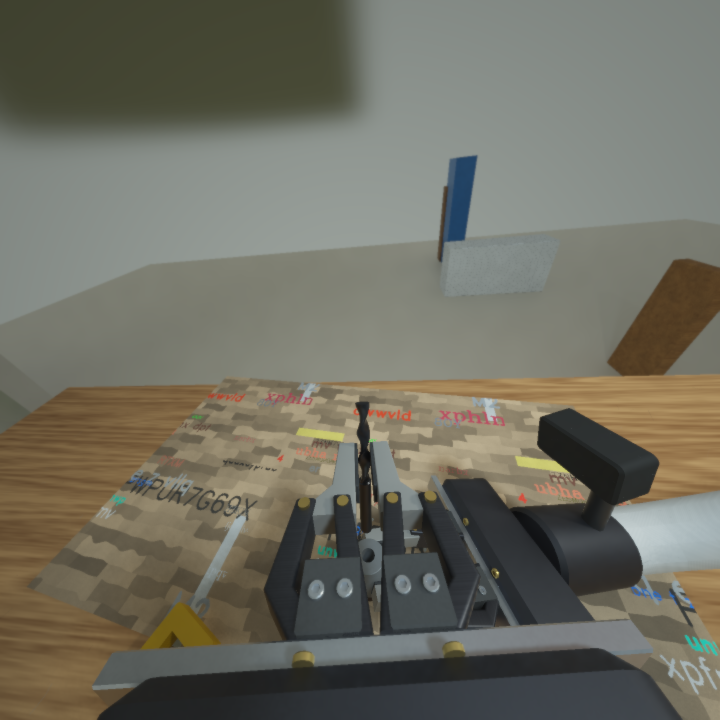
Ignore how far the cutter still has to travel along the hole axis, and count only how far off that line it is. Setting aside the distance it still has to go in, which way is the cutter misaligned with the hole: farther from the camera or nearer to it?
Farther

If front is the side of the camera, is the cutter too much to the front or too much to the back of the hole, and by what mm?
Too much to the back, 2.6 mm.

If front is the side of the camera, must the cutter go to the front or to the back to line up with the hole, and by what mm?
To the front, 2.6 mm.
